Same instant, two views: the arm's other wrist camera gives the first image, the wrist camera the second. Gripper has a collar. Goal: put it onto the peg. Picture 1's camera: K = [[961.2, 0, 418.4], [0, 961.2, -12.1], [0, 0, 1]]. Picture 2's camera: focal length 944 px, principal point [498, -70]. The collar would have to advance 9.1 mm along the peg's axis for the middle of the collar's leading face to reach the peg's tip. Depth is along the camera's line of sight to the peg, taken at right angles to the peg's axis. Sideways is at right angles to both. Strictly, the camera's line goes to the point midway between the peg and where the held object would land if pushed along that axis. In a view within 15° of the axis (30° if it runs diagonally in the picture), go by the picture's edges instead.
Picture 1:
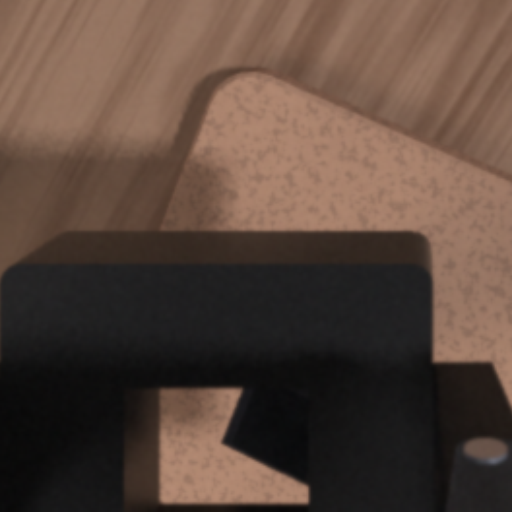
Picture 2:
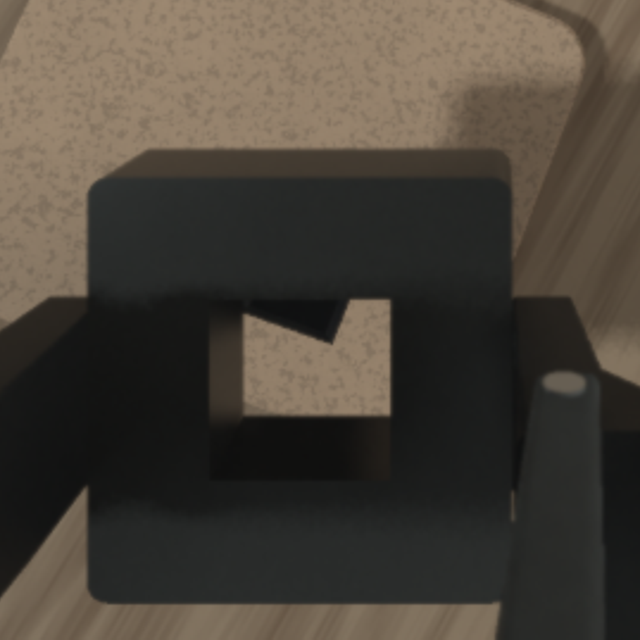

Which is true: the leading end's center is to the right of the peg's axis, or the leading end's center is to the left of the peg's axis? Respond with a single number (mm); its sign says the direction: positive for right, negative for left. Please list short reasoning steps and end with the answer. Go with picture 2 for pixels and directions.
Leading end at [323, 335], peg at [303, 280]
Gap along the axis ≈ 9.1 mm
Pushed straight on, it lands at [324, 315]
Its miss has a component of 24.5 px right
Scale that way ≈ 6.33 px/mm
Offset = 24.5 / 6.33 = 3.9 mm
So: +3.9
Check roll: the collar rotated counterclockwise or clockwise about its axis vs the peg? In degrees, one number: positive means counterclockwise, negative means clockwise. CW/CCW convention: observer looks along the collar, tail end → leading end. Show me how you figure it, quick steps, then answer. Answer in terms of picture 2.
Across its leading end, its midline runs from [135, 335] to [511, 335]
Matched to the peg, that would run from [150, 263] to [497, 407]
So it's rolled about 22° counterclockwise
So: +22
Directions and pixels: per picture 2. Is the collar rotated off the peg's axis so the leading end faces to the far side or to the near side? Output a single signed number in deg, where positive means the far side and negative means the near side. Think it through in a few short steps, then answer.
Leading end at [323, 335]
10 mm back along its center line: [310, 366]
If it were straight, that would be at [322, 359]
The difference has a component of 7.0 px to the far side
At about 7.41 px/mm, that's 7.0 / 7.41 = 0.9 mm
Its tail end leans asin(0.9 / 10) = 5° that way, so its leading end points to the near side
So: -5
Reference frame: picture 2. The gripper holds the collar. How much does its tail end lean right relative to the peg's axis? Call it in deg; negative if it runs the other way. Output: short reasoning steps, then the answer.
Leading end at [323, 335]
10 mm back along its center line: [310, 366]
If it were straight, that would be at [322, 359]
The difference has a component of 11.2 px left
At about 7.22 px/mm, that's 11.2 / 7.22 = 1.6 mm
Its tail end leans asin(1.6 / 10) = 9° that way, so its leading end points right
So: -9
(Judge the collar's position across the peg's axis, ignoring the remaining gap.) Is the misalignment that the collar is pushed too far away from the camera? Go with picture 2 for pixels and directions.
Yes
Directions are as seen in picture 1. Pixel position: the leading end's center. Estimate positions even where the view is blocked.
[240, 421]
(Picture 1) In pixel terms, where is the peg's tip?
[281, 428]
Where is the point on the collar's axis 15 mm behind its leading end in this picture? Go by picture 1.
[219, 472]
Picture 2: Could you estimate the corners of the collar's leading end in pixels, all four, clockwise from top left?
[135, 147], [511, 147], [511, 523], [135, 523]
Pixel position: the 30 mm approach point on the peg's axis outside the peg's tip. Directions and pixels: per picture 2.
[294, 346]
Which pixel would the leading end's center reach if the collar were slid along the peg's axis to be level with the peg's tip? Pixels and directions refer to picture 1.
[260, 391]
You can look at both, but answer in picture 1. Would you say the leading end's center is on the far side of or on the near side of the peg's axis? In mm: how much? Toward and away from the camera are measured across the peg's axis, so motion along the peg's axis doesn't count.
near side, 3.2 mm
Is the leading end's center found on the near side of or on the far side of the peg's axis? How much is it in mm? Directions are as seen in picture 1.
near side, 3.2 mm
